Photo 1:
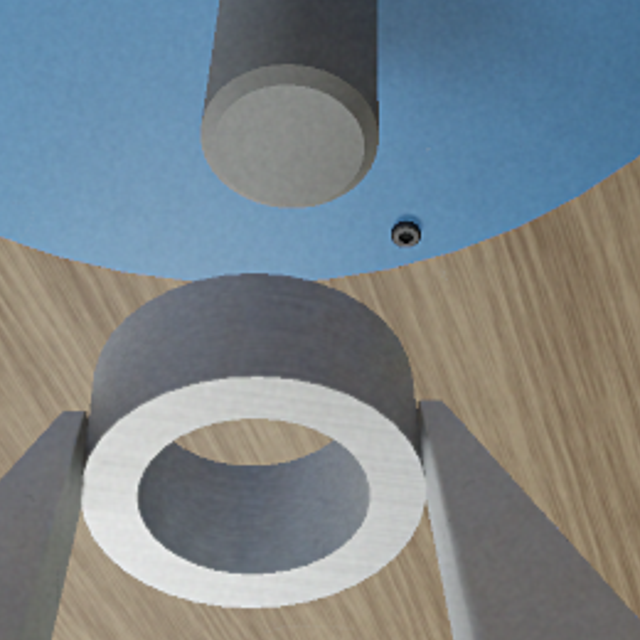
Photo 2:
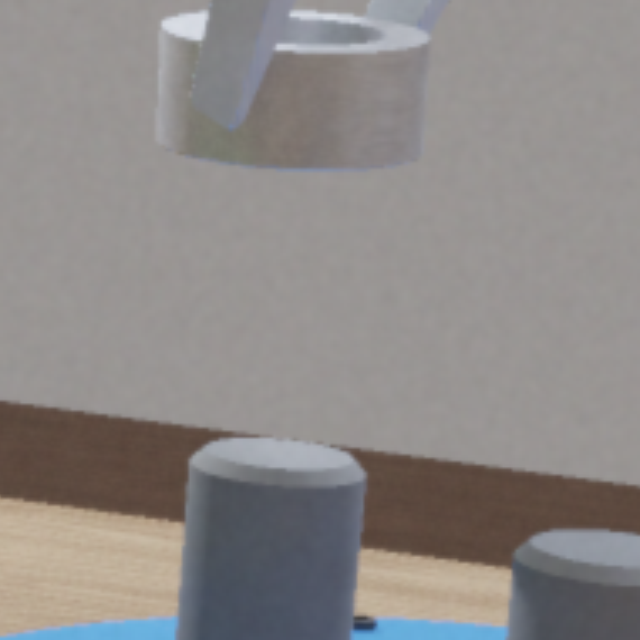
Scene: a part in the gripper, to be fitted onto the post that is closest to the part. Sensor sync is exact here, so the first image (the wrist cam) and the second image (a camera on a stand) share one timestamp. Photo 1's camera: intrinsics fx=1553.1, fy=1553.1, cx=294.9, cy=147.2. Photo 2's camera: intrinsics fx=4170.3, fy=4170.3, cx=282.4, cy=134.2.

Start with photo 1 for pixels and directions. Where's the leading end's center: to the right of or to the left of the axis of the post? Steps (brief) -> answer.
Leading end at x=253, y=391, post at x=288, y=147
Gap along the axis ≈ 43.1 mm
Pushed straight on, it lands at x=271, y=170
Its miss has a component of 15.5 px to the left
Scale that way ≈ 7.17 px/mm
Offset = 15.5 / 7.17 = 2.2 mm
Answer: left
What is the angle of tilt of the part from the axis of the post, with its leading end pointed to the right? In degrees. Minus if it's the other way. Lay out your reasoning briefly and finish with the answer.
Leading end at x=253, y=391
10 mm back along its center line: x=253, y=455
If it were straight, that would be at x=248, y=455
The difference has a component of 5.5 px to the right
At about 8.86 px/mm, that's 5.5 / 8.86 = 0.6 mm
Its rear end leans asin(0.6 / 10) = 3° that way, so its leading end points to the left
Answer: -3
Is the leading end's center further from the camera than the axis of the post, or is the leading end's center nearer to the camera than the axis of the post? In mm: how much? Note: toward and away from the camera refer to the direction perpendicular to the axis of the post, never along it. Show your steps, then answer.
Photo 1: leading end at x=253, y=391, post at x=288, y=147
Photo 2: leading end at x=290, y=146, post at x=279, y=453
Let g be the gap along the axis, d the offset away from photo 1's camera, and s the offset to the right in photo 1
s ≈ -2.2 mm
In photo 1 it looks 29.1 mm out along the axis: 0.6 g + 0.8 d + 0.01 s = 29.1
In photo 2 it looks 43.0 mm out along the axis: 0.98 g + 0.12 d - 0.16 s = 43.0
Solving: g = 43.0 mm, d = 4.1 mm
Answer: 4.1 mm further
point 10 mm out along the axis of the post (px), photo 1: x=285, y=192
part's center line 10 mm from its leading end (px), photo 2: x=293, y=75
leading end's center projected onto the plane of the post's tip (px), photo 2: x=265, y=446
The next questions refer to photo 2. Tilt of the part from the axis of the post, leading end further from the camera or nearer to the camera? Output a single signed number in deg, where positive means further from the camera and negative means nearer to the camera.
3
